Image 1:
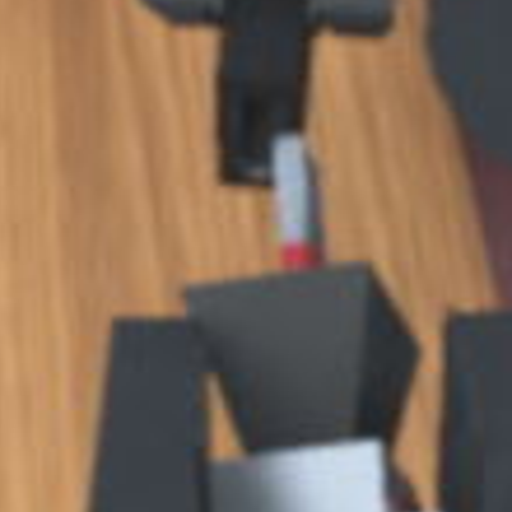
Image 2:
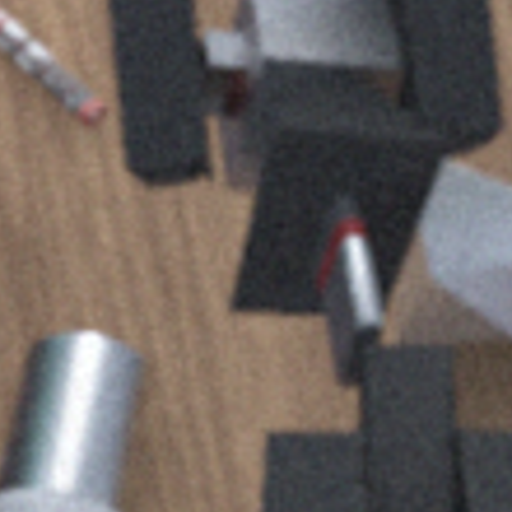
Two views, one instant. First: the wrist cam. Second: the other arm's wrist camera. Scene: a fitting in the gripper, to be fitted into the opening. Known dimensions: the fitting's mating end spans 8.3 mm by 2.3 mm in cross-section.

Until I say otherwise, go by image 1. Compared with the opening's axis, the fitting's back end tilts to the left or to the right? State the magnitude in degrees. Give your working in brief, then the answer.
Tip at (297, 156)
20 mm back along its center line: (312, 394)
If it were straight, that would be at (275, 358)
The difference has a component of 43.5 px to the right
At about 13.38 px/mm, that's 43.5 / 13.38 = 3.3 mm
Its back end leans asin(3.3 / 20) = 9° that way, so its tip points to the left
Answer: 9° right
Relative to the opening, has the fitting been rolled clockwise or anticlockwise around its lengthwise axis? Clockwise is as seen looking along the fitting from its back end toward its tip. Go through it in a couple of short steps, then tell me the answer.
Across its tip, its midline runs from (284, 158) to (310, 154)
Matched to the opening, that would run from (283, 156) to (311, 155)
So it's rolled about 15° anticlockwise
Answer: anticlockwise
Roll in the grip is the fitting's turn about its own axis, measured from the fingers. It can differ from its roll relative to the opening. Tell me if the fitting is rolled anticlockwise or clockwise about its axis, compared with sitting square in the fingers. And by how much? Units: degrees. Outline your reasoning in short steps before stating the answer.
Across its tip, its midline runs from (284, 158) to (310, 154)
Square in the fingers, that would run from (283, 156) to (311, 155)
So it's rolled about 16° anticlockwise
Answer: 16° anticlockwise
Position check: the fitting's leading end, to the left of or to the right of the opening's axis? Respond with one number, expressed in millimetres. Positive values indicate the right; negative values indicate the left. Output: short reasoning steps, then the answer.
Tip at (297, 156), opening at (257, 136)
Gap along the axis ≈ 1.8 mm
Pushed straight in, it lands at (299, 140)
Its miss has a component of 41.7 px to the right
Scale that way ≈ 12.34 px/mm
Offset = 41.7 / 12.34 = 3.4 mm
Answer: 3.4
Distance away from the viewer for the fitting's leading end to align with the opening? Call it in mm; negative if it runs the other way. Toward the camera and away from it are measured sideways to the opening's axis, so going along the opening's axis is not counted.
0.2
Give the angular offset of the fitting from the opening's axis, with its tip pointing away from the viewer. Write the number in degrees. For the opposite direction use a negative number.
-16
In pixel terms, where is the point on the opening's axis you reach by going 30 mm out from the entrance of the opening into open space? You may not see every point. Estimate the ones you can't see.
(216, 449)
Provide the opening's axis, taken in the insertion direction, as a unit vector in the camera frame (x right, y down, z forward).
[0.12, -0.82, 0.56]
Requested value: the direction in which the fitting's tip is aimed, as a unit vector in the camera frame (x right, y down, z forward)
[-0.04, -0.95, 0.31]
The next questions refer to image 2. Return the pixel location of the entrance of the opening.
(403, 377)
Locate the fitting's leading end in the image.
(360, 357)
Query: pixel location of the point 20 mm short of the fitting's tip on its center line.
(324, 182)
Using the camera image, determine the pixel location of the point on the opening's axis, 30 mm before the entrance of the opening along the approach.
(397, 56)
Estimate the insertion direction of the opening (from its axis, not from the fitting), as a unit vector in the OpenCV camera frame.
[0.00, 0.95, -0.31]
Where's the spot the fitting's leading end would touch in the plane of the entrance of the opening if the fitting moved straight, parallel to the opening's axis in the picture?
(360, 377)
